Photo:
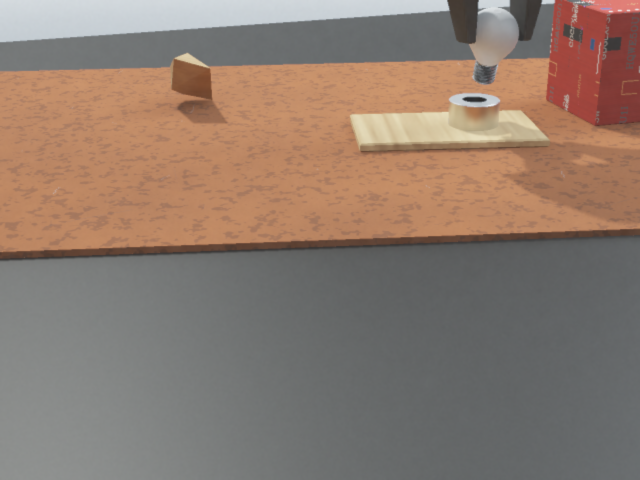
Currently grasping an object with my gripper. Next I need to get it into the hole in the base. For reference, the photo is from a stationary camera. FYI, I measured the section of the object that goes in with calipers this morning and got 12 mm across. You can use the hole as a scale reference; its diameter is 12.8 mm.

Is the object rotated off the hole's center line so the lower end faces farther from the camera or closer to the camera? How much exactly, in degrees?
Farther, 20 degrees
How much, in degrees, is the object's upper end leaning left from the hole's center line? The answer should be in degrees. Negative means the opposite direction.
-7
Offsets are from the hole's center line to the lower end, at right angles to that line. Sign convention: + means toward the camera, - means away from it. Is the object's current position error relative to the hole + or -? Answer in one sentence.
The error is -.
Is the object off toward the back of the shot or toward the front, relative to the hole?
Toward the back
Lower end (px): [483, 78]
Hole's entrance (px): [474, 99]
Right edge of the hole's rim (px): [487, 99]
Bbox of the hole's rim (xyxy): [462, 96, 487, 102]
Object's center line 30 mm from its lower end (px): [493, 28]
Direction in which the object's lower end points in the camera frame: [-0.05, 0.72, 0.69]
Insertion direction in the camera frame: [0.01, 0.92, 0.40]
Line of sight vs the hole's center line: 75 degrees
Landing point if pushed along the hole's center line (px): [482, 92]
